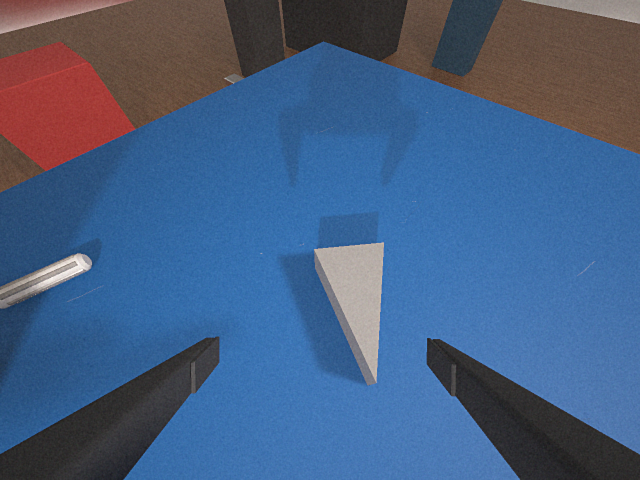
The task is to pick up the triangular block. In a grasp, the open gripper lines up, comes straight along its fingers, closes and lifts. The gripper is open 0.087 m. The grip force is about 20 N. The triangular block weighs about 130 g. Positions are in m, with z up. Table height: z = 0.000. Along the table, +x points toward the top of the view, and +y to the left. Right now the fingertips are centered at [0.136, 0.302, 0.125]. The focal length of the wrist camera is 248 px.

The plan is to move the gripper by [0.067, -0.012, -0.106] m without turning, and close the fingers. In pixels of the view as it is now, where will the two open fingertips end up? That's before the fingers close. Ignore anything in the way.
[288, 290] and [382, 290]

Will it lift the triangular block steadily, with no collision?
Yes

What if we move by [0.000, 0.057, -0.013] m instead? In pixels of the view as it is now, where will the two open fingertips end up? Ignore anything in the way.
[108, 354] and [293, 355]

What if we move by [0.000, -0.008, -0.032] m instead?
[256, 359] and [421, 360]

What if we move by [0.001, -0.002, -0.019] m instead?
[238, 352] and [416, 354]
